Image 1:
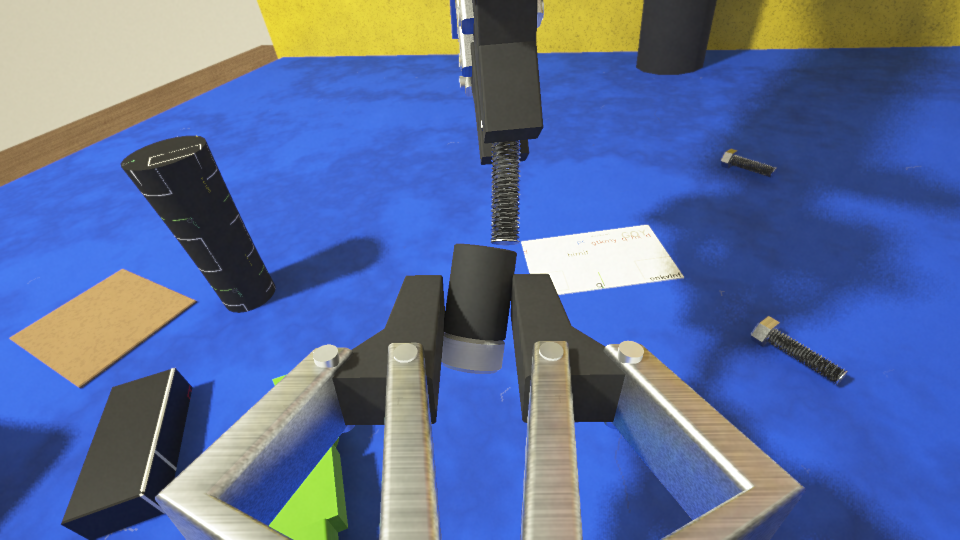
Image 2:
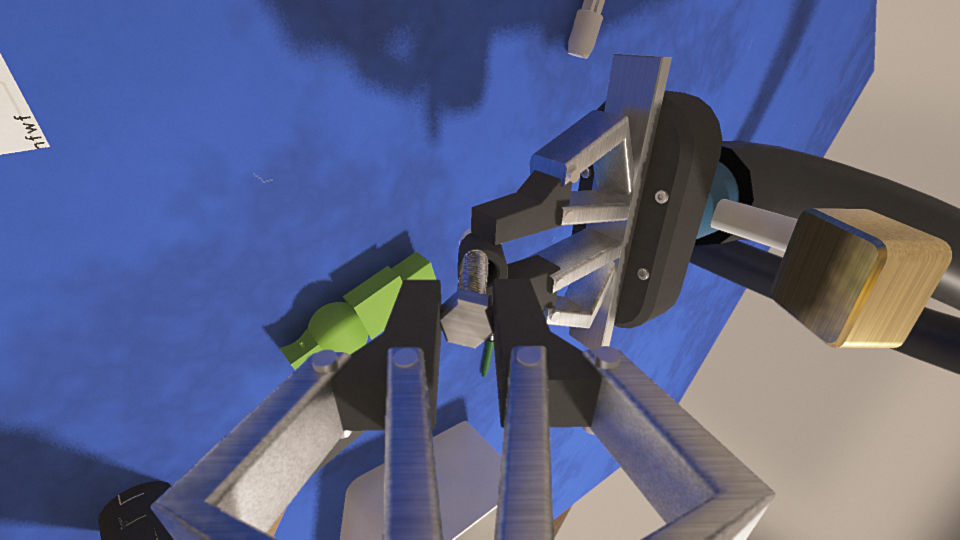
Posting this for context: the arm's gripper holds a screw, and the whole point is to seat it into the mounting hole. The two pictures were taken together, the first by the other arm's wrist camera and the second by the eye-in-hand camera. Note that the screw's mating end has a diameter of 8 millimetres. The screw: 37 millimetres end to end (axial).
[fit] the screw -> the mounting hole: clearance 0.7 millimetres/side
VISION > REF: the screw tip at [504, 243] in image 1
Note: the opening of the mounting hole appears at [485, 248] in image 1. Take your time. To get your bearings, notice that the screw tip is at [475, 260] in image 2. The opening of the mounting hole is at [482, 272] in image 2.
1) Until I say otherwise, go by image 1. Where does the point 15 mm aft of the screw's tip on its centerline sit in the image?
[505, 188]
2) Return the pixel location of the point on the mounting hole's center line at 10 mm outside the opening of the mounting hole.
[490, 209]
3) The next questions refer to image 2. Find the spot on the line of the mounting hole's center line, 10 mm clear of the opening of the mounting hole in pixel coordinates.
[484, 284]
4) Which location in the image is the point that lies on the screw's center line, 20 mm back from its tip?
[471, 291]
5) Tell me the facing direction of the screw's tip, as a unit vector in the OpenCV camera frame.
[0.06, -0.44, 0.90]
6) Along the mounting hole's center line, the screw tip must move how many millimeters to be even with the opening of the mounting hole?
2 mm
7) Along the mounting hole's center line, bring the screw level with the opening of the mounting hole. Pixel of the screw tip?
[475, 258]
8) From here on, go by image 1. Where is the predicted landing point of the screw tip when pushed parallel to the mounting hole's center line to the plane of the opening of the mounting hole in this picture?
[503, 251]
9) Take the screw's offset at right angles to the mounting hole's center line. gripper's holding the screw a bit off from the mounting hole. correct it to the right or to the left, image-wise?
to the left
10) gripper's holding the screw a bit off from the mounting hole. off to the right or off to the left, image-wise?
to the right
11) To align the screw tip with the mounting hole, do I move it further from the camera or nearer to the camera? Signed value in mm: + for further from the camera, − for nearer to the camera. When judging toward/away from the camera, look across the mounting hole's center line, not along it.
-3
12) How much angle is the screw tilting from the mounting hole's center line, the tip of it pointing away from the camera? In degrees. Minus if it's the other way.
-4
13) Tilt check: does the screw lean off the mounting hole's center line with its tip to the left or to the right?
Right
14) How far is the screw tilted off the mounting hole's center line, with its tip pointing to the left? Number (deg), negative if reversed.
-7
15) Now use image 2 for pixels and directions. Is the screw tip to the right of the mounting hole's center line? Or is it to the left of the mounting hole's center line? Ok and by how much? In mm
2 mm left
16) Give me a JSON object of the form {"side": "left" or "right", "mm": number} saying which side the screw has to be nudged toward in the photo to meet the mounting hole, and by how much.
{"side": "right", "mm": 2}
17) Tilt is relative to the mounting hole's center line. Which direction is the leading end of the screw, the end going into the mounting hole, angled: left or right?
right
